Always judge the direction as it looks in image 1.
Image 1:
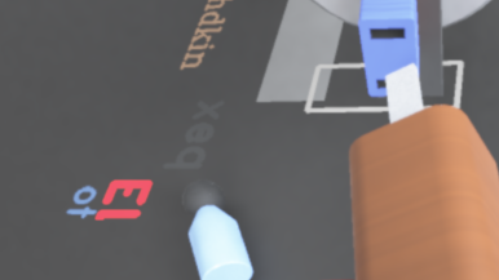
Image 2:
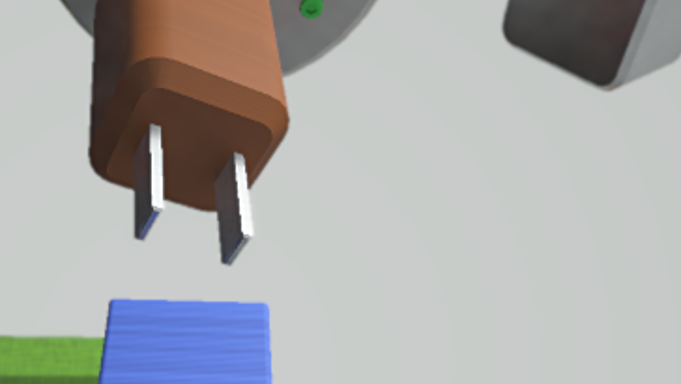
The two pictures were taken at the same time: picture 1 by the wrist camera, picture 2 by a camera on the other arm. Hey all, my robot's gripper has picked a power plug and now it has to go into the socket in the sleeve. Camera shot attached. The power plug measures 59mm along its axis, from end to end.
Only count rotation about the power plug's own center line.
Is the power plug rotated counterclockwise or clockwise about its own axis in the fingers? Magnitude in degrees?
24 degrees counterclockwise
